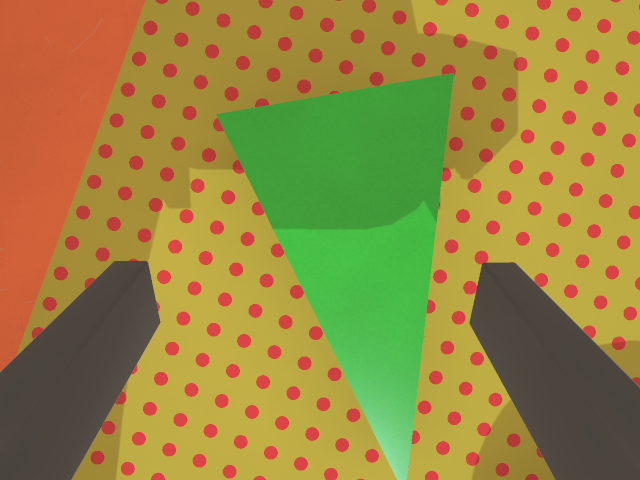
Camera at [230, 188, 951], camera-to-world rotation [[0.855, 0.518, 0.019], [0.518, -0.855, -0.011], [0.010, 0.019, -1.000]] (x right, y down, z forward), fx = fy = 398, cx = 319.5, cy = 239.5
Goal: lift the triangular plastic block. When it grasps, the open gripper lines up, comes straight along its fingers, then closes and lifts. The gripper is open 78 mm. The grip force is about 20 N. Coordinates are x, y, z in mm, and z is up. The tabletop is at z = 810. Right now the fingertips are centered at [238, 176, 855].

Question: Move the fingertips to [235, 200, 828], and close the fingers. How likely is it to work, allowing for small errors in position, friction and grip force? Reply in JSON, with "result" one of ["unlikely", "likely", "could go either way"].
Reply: {"result": "likely"}

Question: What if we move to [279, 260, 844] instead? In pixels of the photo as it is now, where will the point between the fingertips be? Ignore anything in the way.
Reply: [610, 99]

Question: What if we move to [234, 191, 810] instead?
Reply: [329, 230]
